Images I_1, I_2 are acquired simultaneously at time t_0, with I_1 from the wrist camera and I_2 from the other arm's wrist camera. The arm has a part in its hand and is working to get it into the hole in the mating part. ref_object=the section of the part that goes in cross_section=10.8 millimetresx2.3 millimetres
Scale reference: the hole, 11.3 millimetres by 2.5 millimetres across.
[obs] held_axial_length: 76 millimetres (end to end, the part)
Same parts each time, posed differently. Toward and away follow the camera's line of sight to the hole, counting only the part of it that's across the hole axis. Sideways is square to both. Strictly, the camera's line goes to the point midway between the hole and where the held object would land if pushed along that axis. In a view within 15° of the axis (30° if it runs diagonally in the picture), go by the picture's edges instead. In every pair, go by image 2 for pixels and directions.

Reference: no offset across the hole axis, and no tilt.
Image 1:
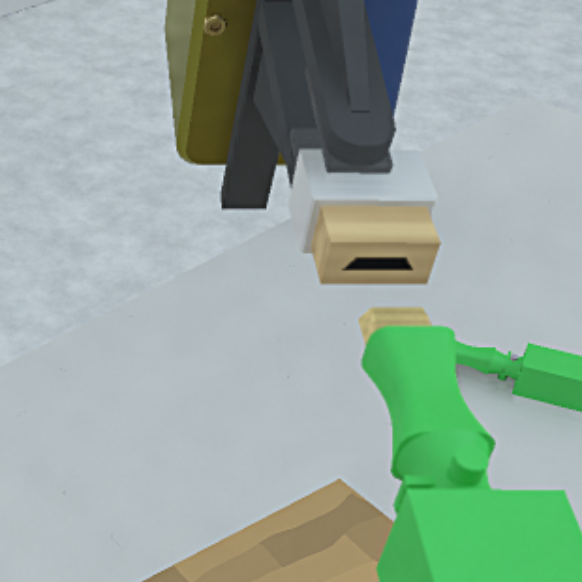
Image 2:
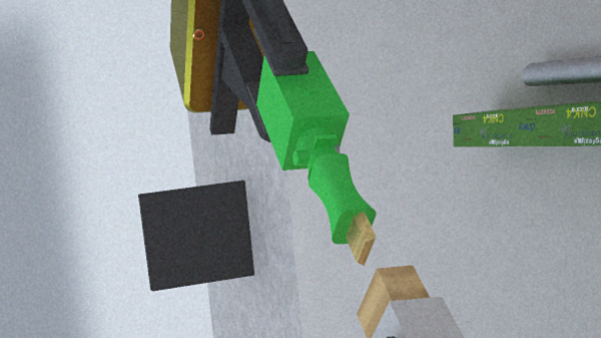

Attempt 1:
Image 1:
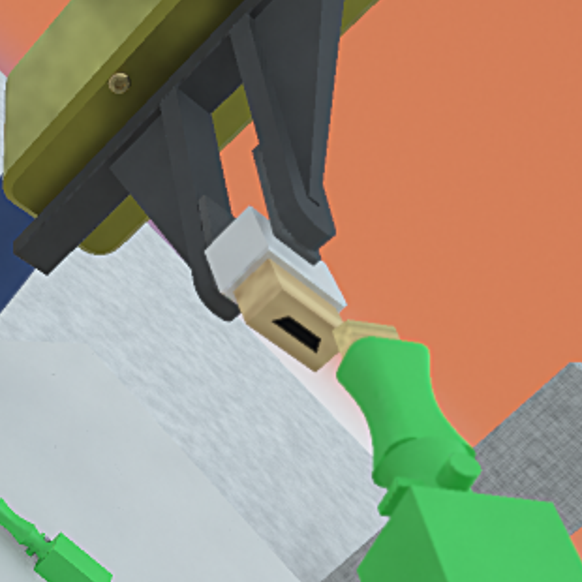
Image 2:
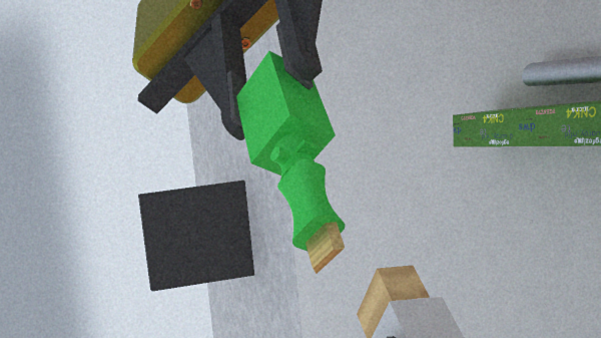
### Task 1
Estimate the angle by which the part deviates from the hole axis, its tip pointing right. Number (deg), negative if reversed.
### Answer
-4

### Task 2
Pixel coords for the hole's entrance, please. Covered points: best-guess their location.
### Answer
(383, 290)

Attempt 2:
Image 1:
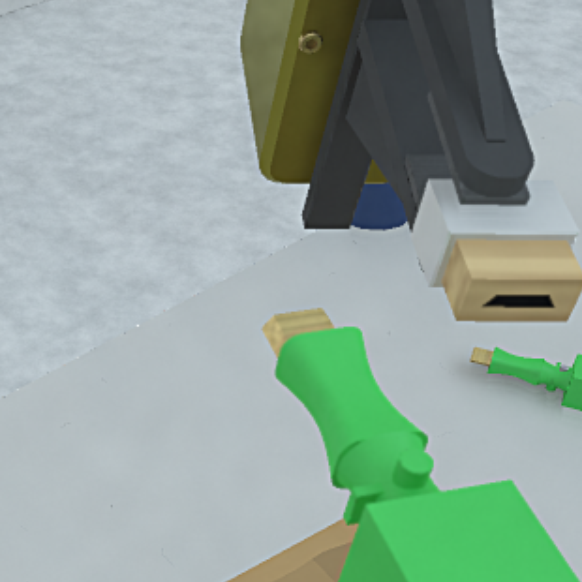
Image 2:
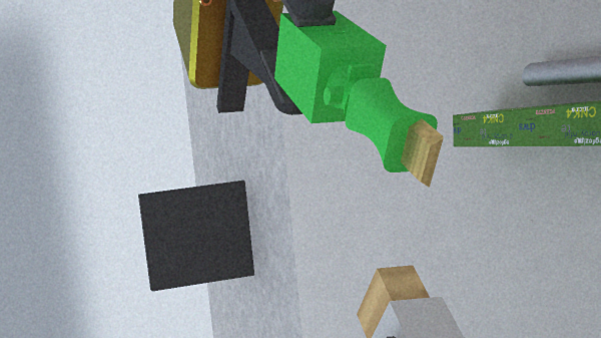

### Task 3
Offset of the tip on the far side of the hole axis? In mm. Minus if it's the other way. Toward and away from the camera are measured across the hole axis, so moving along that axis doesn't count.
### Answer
-28.1

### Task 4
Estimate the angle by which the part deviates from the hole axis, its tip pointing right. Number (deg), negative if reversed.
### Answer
7

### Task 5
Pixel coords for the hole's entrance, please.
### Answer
(383, 290)

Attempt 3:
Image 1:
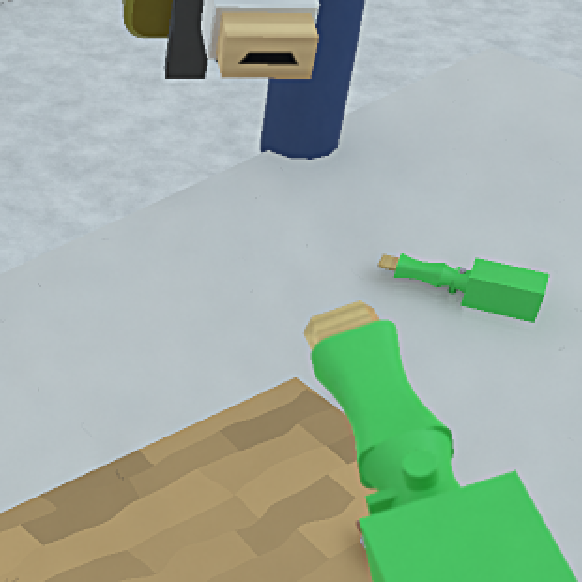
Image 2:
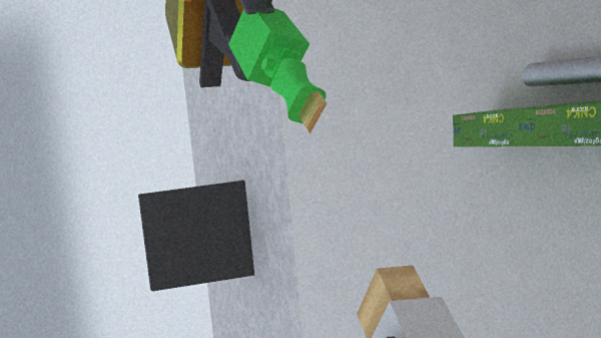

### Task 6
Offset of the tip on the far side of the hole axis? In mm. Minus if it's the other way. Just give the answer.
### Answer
4.0

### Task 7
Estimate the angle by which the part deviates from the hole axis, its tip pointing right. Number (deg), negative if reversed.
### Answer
4

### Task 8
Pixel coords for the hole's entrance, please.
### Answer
(383, 290)

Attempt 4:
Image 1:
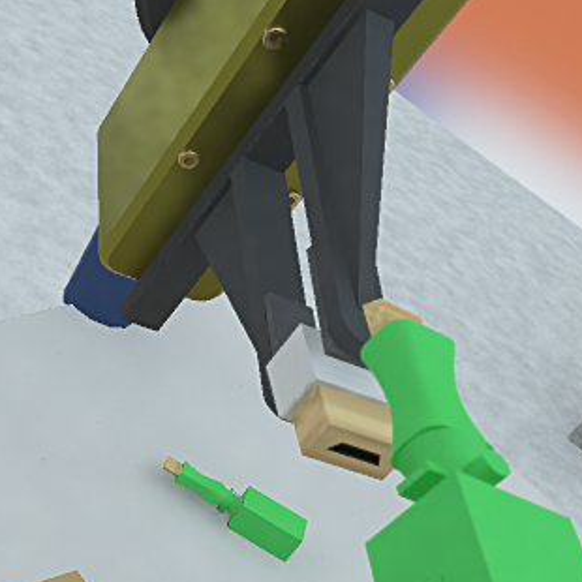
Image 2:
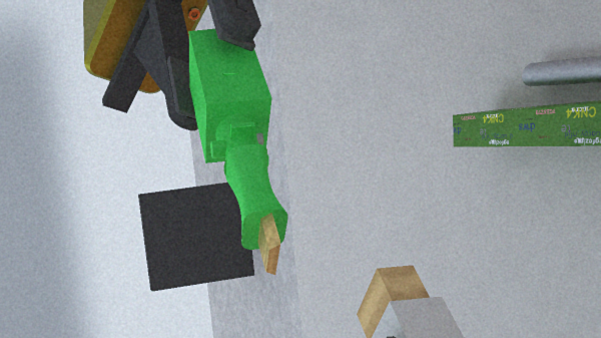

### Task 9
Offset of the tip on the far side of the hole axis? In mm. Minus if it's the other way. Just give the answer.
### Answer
-24.4

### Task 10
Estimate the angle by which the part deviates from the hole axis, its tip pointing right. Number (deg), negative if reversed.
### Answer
-2

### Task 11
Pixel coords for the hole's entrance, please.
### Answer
(383, 290)

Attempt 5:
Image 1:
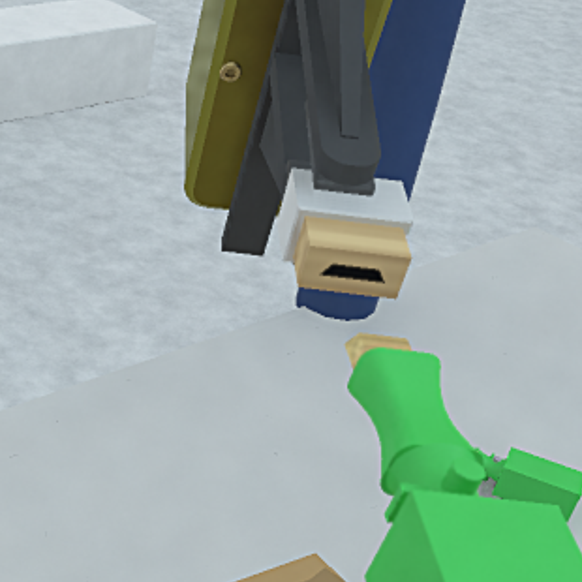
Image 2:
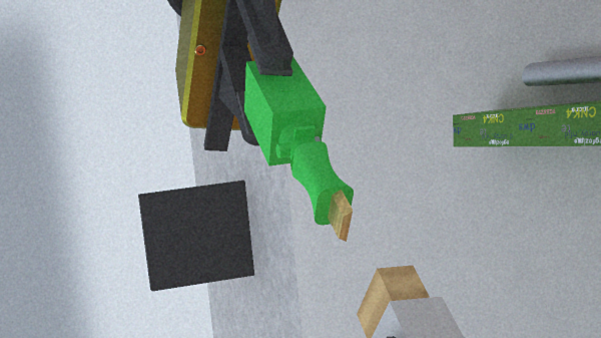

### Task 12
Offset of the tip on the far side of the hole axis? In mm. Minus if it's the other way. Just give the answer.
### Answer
0.0

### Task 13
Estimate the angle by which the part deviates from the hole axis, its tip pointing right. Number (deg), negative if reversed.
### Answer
3

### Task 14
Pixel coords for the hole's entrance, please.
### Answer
(383, 290)
